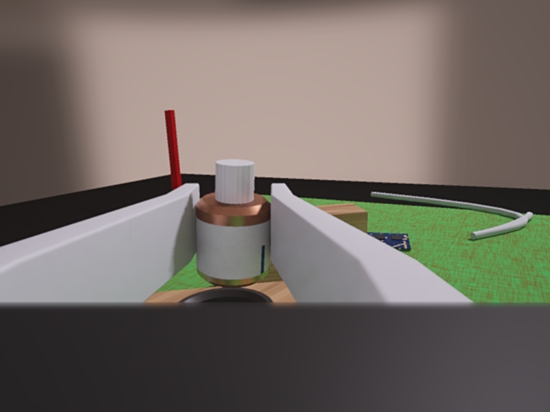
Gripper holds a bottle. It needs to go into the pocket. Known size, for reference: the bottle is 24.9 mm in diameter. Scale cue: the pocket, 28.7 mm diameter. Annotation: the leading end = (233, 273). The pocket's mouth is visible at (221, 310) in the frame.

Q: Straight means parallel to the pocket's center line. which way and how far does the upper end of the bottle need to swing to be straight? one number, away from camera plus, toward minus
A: +4°

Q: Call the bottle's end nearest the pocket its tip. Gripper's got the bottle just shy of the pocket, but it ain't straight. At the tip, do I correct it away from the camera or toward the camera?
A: Toward

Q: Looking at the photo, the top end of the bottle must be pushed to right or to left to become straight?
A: left

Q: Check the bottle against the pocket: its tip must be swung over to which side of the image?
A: Right

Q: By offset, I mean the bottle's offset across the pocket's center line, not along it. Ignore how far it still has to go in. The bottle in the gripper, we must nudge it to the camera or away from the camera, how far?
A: To the camera, 3.4 mm.

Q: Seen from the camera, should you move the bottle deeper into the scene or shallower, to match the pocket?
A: Shallower
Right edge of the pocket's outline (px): (263, 305)
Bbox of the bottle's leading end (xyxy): [202, 260, 263, 287]
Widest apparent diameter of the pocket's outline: 85 px
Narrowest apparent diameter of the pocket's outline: 40 px
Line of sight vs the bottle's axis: 64°

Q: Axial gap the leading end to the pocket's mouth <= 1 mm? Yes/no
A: No
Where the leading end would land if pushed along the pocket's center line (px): (235, 304)
